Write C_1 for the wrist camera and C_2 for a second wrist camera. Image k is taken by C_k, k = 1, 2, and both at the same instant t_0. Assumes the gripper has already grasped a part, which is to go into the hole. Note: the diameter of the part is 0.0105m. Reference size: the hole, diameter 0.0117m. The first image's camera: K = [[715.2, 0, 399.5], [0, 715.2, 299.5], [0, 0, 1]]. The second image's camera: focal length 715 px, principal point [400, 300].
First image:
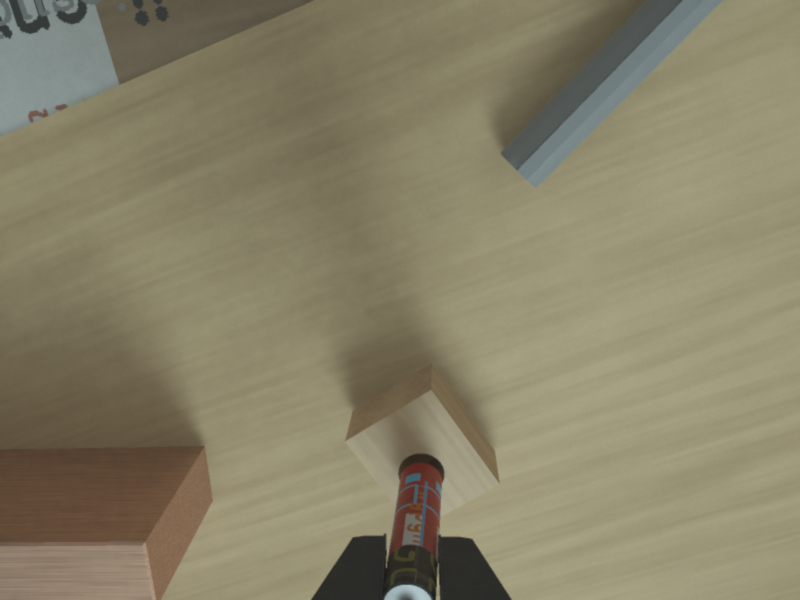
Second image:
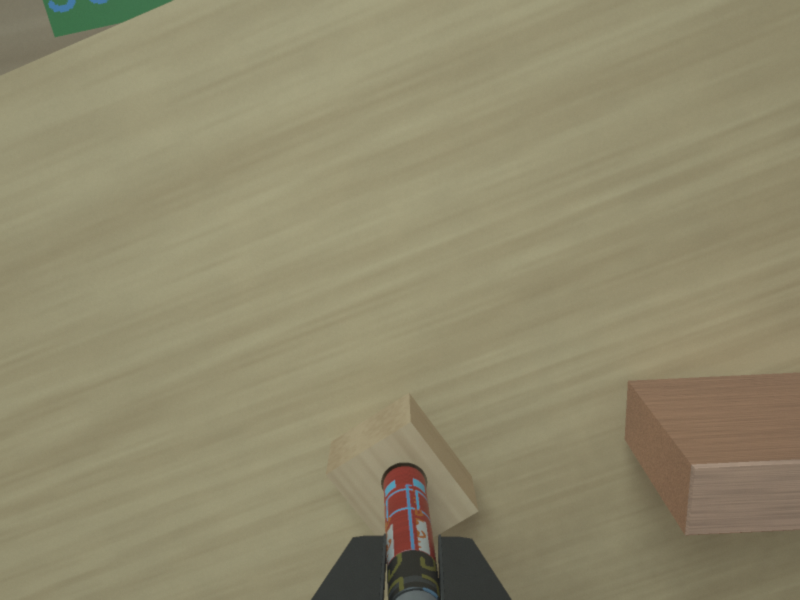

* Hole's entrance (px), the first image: [421, 473]
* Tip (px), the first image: [421, 480]
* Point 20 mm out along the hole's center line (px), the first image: [419, 521]
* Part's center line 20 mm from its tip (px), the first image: [416, 529]
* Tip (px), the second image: [404, 483]
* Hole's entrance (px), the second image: [404, 482]
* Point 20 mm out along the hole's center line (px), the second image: [405, 531]
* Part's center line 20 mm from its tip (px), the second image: [408, 533]
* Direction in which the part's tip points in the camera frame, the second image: [-0.04, -0.31, 0.95]
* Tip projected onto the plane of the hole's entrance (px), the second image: [404, 480]
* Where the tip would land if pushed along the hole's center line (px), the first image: [421, 476]

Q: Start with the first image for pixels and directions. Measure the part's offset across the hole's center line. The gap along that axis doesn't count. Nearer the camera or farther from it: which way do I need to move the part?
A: Nearer the camera.

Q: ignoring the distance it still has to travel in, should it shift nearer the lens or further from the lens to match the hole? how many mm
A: nearer the lens, 0.7 mm

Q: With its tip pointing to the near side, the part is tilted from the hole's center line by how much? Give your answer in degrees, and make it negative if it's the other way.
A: 0.0
